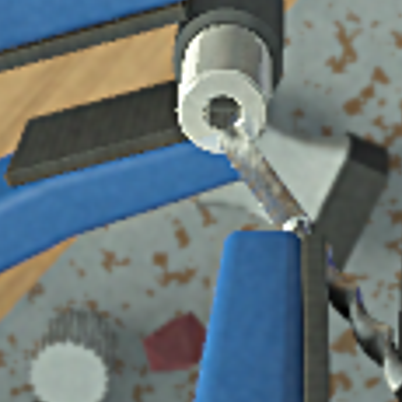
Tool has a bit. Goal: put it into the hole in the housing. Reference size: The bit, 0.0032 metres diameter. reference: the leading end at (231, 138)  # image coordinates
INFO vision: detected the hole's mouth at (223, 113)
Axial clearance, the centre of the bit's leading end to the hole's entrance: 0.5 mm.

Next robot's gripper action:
Swing the bit's tail end 17.8° to the left and 2.1° away from the viewer, pivoting on its leading end. Shift the bit 0.001 m to the left and 0.003 m toward the viewer. Then guide it straight in.
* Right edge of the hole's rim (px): (241, 115)
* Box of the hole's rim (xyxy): [205, 96, 241, 130]
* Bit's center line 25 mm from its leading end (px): (304, 237)
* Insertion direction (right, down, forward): [0.02, -0.44, 0.90]
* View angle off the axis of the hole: 23.3°
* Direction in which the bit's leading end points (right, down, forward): [-0.29, -0.41, 0.86]
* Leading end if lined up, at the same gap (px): (223, 115)
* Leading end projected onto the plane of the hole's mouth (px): (231, 136)
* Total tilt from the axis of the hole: 17.9°
